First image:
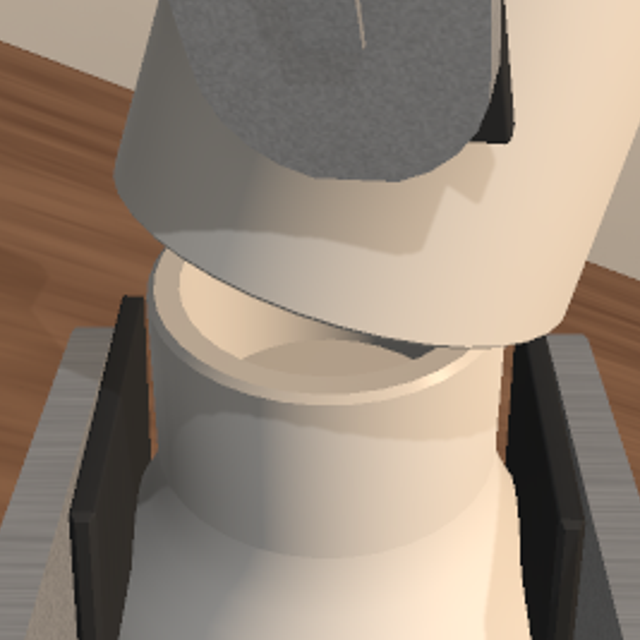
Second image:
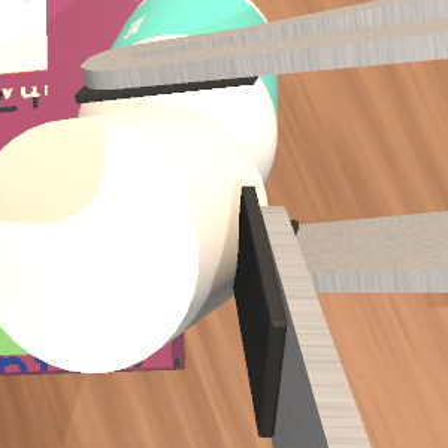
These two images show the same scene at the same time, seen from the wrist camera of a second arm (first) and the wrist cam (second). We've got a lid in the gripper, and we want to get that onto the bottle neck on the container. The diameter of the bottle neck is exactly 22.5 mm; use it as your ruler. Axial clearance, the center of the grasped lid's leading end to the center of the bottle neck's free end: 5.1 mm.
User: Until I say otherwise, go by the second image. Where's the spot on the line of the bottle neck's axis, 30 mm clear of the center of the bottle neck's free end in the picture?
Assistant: (127, 312)
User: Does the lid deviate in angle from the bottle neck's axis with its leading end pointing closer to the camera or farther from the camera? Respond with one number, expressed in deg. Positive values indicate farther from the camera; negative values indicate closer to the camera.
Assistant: 10
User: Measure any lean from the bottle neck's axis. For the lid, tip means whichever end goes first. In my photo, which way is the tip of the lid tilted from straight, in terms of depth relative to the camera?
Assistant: Away from the camera
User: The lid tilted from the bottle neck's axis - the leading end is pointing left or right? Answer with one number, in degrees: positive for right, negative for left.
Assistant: 19
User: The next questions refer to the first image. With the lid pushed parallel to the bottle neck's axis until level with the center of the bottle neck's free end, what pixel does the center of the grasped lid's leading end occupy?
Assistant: (341, 300)
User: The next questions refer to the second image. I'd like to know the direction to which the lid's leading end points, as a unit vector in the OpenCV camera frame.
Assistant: [0.38, -0.12, 0.92]
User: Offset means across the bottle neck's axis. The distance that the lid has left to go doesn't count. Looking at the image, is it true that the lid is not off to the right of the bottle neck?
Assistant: No
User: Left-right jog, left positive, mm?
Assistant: 2 mm
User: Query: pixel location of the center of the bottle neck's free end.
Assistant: (156, 205)
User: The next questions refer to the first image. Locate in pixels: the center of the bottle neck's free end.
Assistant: (327, 280)
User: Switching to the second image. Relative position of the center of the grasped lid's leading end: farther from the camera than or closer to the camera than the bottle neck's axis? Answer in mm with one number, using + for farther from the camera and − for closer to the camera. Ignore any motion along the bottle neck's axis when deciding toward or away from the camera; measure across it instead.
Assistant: -2
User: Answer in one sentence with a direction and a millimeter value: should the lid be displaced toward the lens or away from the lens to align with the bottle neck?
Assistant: It should be displaced 2 mm away from the lens.
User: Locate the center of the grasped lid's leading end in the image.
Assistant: (166, 212)
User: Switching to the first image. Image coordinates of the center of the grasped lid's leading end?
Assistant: (342, 232)
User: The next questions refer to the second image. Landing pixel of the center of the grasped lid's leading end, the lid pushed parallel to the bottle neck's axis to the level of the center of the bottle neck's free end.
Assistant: (170, 197)
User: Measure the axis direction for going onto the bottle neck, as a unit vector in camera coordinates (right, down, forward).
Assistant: [0.11, -0.37, 0.92]
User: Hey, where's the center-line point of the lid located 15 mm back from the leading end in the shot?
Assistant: (119, 231)
